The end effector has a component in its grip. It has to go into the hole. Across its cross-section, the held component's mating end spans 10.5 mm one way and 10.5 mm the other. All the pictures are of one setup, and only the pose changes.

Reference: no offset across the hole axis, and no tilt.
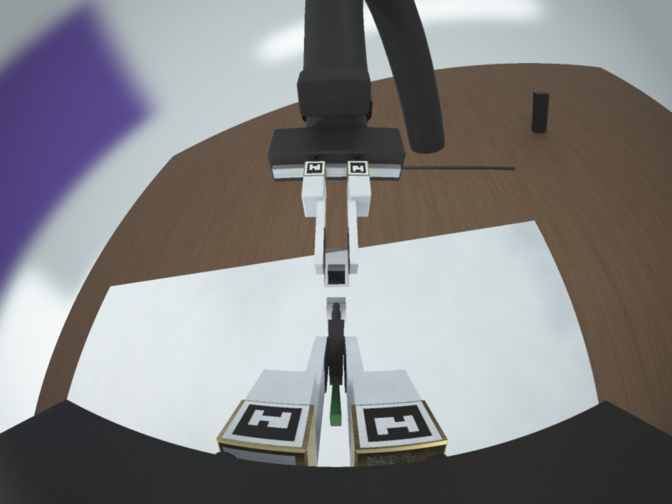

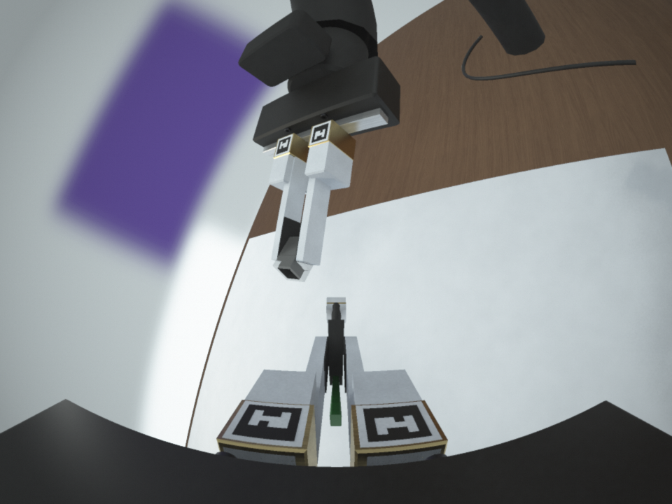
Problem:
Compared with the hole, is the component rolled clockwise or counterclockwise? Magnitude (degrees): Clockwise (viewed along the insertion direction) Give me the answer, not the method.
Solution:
25 degrees clockwise
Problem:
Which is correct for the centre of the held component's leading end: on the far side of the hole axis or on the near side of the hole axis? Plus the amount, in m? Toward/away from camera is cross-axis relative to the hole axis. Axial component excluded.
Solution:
0.011 m to the near side
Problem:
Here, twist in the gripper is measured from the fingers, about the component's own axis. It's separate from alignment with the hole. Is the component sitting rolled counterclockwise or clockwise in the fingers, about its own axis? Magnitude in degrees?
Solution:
0 degrees
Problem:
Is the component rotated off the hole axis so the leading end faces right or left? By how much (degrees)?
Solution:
13 degrees left
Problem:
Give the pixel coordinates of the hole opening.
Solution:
[288, 273]

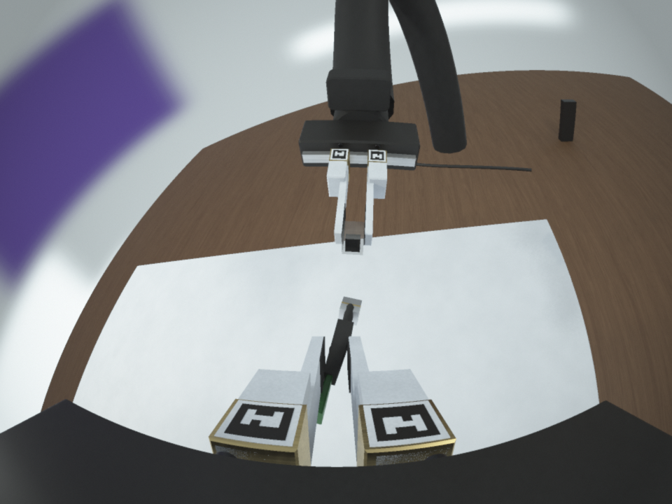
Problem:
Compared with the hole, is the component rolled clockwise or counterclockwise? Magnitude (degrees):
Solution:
5 degrees clockwise
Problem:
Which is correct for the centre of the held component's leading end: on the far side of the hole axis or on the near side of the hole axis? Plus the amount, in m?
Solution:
0.003 m to the far side
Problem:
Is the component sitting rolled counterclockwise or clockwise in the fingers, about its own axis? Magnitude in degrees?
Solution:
5 degrees clockwise
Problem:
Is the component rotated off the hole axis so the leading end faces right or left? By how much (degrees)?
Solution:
8 degrees right
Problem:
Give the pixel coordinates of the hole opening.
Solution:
[352, 245]

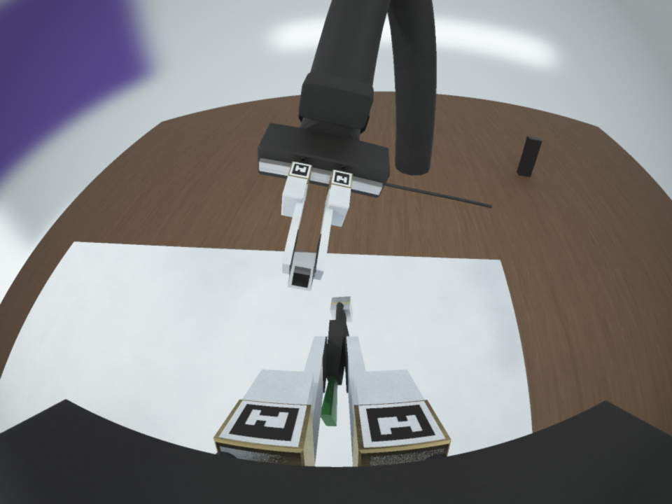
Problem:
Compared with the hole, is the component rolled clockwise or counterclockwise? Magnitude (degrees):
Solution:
23 degrees counterclockwise
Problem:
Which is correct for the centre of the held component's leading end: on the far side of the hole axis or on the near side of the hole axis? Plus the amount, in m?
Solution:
0.007 m to the near side
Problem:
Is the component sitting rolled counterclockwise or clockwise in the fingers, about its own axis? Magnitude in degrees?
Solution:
10 degrees counterclockwise
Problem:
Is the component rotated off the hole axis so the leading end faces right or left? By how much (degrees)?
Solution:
5 degrees right
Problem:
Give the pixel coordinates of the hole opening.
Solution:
[300, 280]

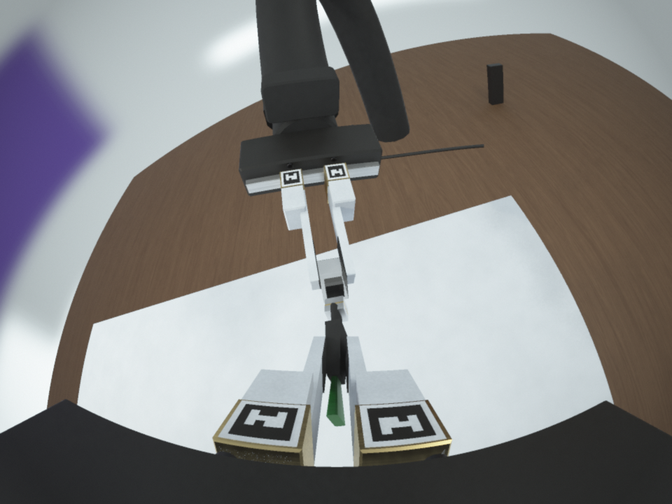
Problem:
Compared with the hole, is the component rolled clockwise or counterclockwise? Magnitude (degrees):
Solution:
11 degrees counterclockwise
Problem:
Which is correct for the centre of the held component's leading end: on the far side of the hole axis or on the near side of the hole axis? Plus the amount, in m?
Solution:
0.003 m to the near side
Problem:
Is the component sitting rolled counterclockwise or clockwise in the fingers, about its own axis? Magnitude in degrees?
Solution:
15 degrees counterclockwise
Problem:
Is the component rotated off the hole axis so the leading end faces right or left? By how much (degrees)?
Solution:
9 degrees right
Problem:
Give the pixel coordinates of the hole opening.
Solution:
[335, 291]

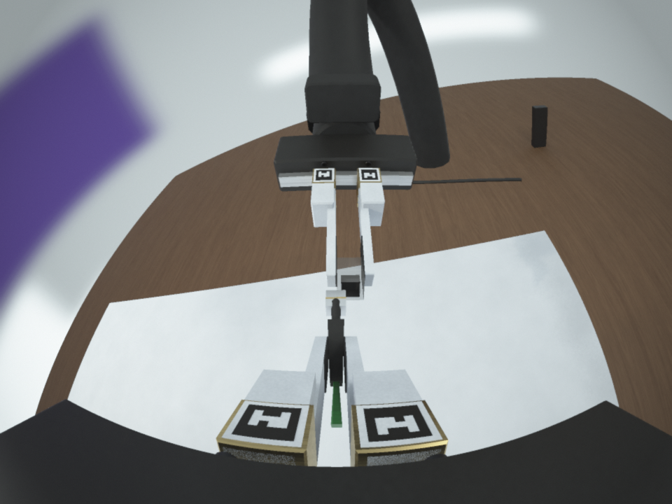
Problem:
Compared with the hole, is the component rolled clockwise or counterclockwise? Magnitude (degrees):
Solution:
1 degree clockwise
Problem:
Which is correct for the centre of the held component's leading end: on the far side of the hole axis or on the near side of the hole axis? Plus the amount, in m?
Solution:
0.003 m to the near side
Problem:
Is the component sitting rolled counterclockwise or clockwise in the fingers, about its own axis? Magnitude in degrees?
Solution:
0 degrees
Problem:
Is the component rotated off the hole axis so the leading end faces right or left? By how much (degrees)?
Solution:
0 degrees
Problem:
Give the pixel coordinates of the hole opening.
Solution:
[350, 289]
